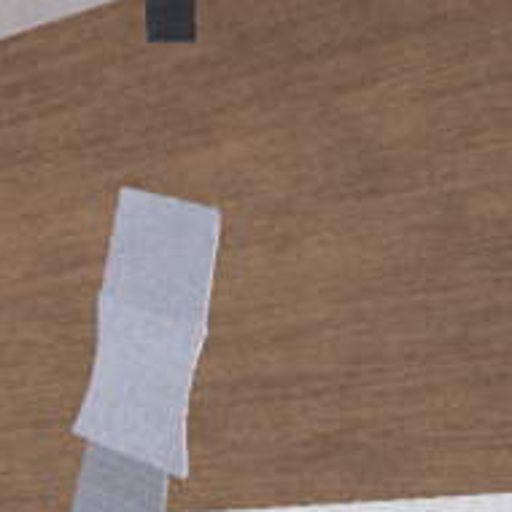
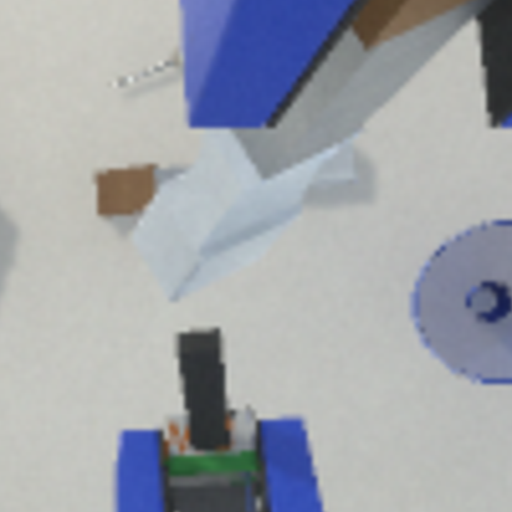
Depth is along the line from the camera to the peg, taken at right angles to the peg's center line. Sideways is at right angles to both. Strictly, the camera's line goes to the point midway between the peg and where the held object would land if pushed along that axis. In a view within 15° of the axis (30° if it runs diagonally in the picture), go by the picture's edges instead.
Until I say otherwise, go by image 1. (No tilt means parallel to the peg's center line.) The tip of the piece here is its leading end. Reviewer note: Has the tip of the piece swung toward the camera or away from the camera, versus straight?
The tip has swung 18° away from the camera.
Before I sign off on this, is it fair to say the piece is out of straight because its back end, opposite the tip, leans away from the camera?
No
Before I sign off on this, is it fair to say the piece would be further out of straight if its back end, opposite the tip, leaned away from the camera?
No
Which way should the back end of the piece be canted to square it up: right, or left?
It should be canted right.
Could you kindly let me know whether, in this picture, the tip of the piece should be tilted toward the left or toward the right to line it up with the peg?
The tip should be tilted toward the left.
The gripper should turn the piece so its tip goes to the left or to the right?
So the tip goes to the left.
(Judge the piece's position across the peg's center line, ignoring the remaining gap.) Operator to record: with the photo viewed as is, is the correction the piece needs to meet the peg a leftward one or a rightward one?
Rightward
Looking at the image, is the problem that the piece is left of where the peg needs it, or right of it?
It's left of it.
